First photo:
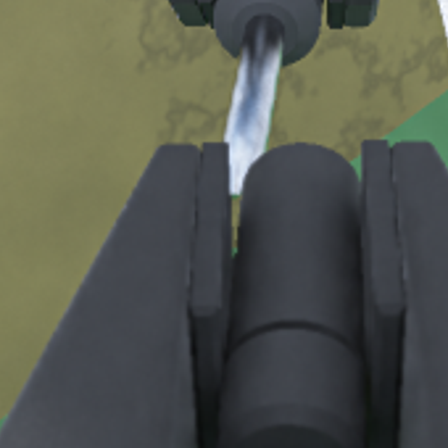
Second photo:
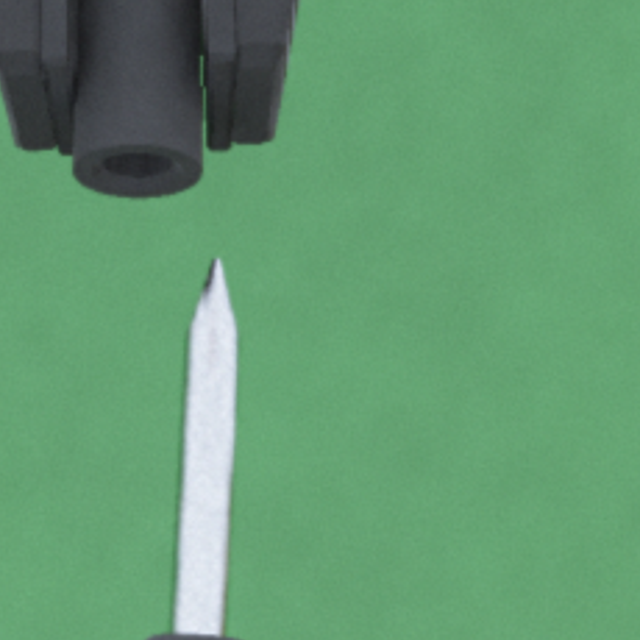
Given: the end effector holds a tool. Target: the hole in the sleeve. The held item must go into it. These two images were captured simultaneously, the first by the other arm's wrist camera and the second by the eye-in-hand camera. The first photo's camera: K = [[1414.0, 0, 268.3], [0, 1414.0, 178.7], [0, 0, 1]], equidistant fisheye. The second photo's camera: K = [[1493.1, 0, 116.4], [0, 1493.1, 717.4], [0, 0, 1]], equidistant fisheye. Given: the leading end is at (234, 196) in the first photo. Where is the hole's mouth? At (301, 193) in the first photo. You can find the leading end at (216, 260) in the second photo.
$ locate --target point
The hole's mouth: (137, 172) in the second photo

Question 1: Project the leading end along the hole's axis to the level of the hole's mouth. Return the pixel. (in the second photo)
(216, 195)
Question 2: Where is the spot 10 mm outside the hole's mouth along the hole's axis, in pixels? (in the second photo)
(135, 307)
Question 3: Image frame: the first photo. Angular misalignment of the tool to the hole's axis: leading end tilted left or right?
Left
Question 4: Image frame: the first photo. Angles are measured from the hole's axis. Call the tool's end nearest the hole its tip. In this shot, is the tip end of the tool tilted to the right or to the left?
It's tilted to the left.
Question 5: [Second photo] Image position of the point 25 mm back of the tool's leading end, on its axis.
(198, 612)
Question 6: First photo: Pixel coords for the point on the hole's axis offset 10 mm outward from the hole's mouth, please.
(304, 121)
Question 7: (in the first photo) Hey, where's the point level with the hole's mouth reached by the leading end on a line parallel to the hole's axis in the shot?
(230, 234)
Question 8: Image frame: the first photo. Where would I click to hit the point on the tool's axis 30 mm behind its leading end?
(267, 16)
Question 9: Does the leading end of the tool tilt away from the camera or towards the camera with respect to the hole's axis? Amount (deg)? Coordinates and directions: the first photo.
0°
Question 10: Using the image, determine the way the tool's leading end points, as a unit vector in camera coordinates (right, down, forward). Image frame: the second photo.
[0.06, -1.00, 0.08]
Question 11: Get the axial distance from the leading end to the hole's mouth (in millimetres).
5 mm
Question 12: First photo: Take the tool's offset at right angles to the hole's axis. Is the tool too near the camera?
No
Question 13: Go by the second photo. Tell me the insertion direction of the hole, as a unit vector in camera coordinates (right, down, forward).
[0.02, -1.00, 0.07]
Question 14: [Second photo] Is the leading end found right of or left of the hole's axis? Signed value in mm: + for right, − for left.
5
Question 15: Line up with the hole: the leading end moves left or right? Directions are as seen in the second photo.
Left
